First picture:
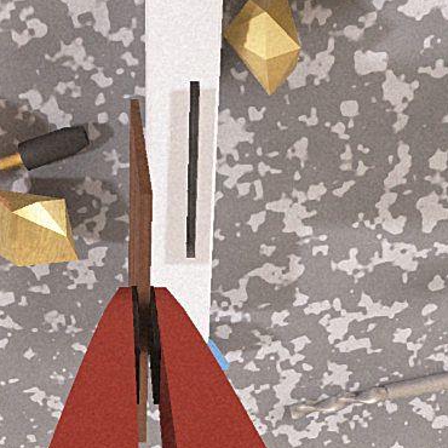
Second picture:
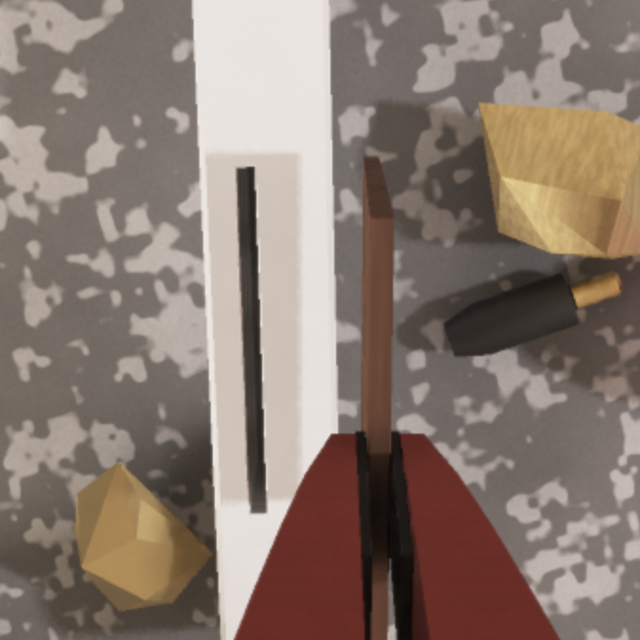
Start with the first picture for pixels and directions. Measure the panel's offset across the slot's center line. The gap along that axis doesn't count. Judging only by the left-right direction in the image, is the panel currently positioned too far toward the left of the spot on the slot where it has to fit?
Yes
